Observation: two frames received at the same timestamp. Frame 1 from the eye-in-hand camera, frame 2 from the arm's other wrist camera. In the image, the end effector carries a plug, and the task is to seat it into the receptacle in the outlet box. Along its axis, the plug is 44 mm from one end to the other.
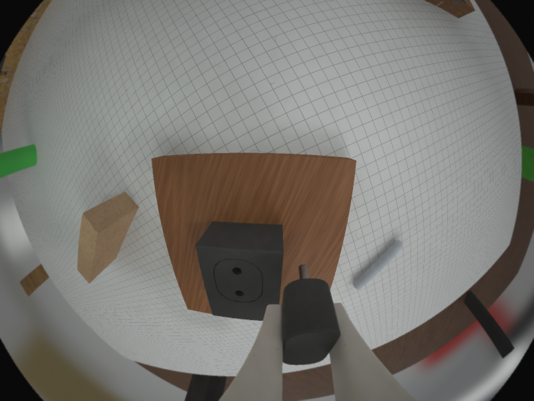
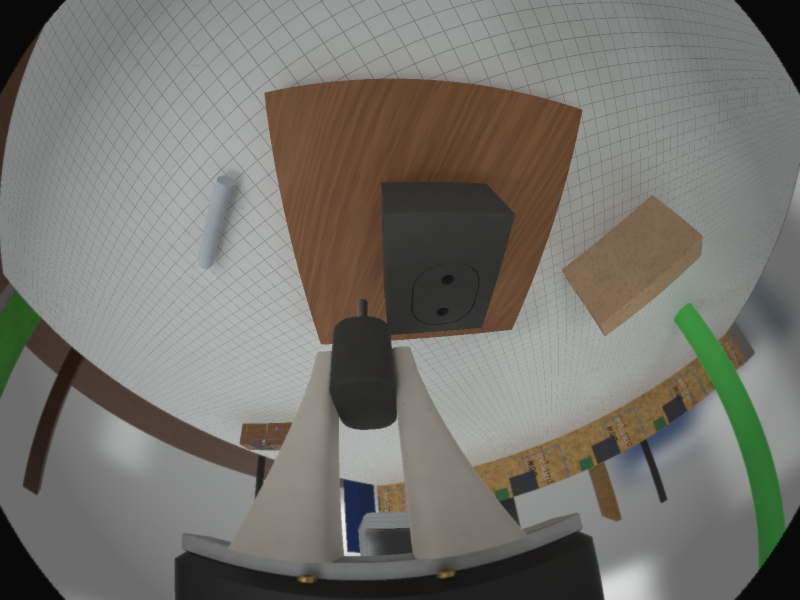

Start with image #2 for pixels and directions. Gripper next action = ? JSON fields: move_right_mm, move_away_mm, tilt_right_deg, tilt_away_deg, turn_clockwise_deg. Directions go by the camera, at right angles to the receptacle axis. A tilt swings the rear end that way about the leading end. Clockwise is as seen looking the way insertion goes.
{"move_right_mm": 36.2, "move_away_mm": -3.1, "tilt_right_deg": 0, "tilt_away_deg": 3, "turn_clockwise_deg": 0}
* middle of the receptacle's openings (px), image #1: (238,282)
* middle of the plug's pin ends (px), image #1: (300,279)
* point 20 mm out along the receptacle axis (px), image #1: (231,308)
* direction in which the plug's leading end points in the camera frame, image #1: [0.06, -0.37, 0.93]
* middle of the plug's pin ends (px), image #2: (364,318)
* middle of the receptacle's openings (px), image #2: (445,296)
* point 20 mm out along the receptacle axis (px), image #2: (456,332)
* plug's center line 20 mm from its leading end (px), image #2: (364,354)
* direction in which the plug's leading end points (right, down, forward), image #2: [-0.10, -0.66, 0.75]
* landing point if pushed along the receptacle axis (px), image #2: (364,314)
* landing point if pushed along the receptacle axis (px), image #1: (300,276)
